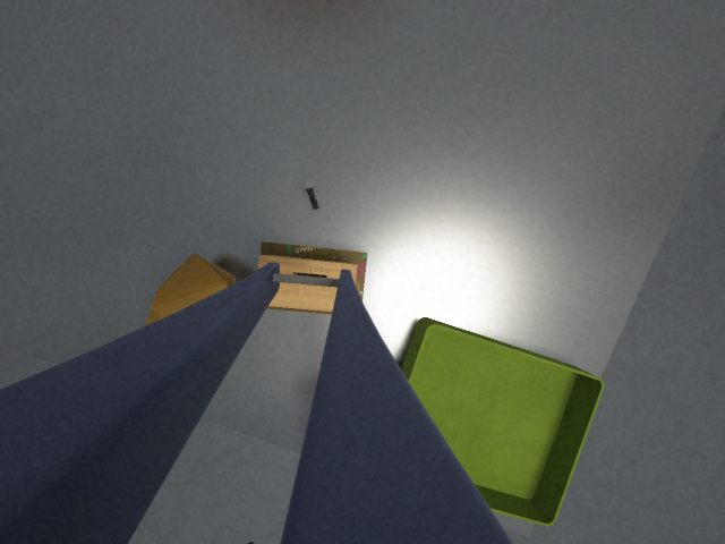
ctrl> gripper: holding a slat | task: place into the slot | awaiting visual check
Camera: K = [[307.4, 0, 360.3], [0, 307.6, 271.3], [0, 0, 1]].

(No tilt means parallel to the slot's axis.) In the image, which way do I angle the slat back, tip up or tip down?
Tip up
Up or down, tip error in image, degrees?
Down 4°
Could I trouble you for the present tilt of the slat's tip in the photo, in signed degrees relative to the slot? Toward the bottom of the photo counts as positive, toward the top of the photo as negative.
+4°
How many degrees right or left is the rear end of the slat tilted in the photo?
4° right.
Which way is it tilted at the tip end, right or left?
left
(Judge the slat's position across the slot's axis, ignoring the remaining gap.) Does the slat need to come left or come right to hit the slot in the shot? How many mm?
Left, 4.7 mm
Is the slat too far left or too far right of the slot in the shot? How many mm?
Right, 4.7 mm
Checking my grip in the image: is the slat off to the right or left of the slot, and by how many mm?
Right, 4.7 mm
